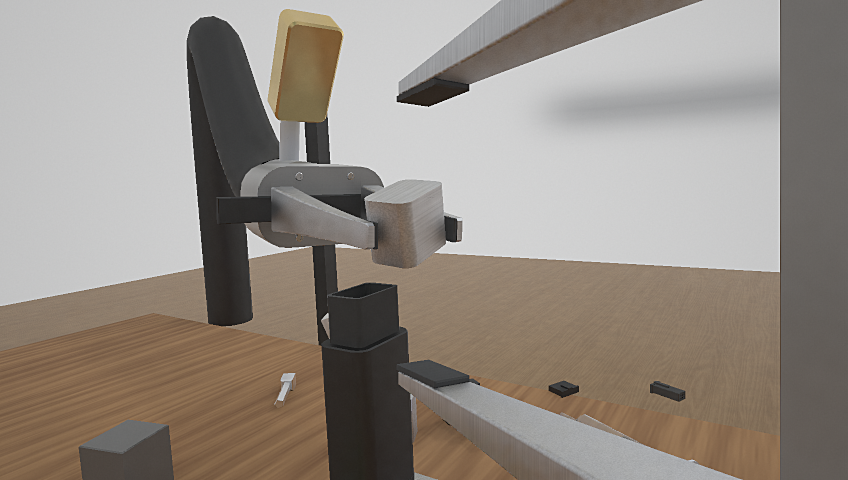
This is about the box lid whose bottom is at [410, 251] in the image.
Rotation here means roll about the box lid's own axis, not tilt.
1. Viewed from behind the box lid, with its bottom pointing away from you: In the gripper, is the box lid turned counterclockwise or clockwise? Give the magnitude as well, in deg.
counterclockwise, 28.1 degrees
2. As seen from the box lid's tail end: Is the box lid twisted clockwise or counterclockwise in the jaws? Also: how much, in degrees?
counterclockwise, 28.1 degrees
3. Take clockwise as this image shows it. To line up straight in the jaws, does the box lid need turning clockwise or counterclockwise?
clockwise
